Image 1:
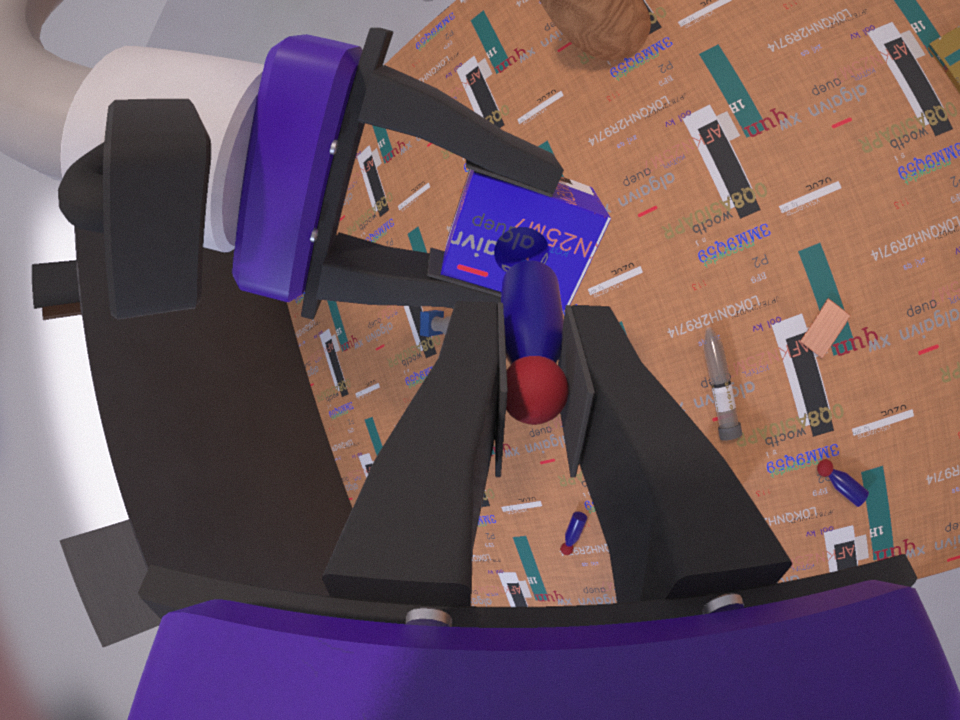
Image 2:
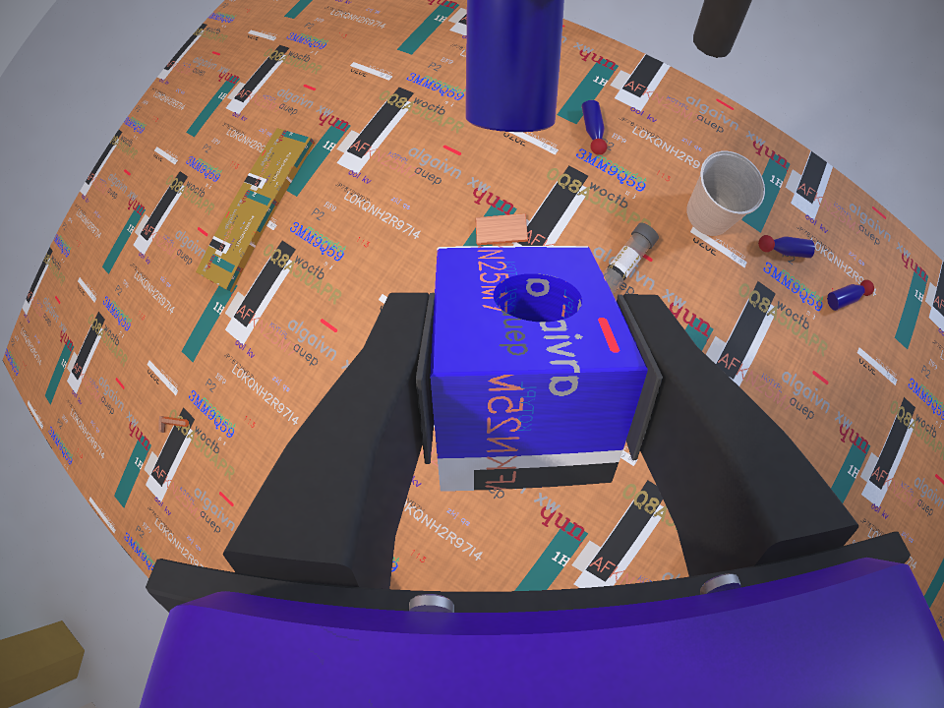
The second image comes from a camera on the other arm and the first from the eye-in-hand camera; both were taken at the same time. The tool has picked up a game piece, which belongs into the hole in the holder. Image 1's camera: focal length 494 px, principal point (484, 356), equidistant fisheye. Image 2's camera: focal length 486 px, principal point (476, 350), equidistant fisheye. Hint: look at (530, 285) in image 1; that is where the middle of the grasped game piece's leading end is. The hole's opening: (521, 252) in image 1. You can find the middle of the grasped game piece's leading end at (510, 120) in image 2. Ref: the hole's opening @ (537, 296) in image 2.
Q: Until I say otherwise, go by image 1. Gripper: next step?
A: Swing the game piece's back end 3° right, pivoting on its leading end. Move the game piece 9 mm away from the camera. Then push it straight in.
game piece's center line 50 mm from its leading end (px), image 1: (534, 400)
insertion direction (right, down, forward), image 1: [0.01, -0.60, 0.80]
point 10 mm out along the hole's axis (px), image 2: (541, 257)
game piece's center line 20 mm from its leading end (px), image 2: (514, 16)
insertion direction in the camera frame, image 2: [0.00, 0.78, 0.63]
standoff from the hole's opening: 41 mm
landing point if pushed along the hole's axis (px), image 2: (503, 303)
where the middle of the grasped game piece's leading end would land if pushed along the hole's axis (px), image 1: (522, 231)
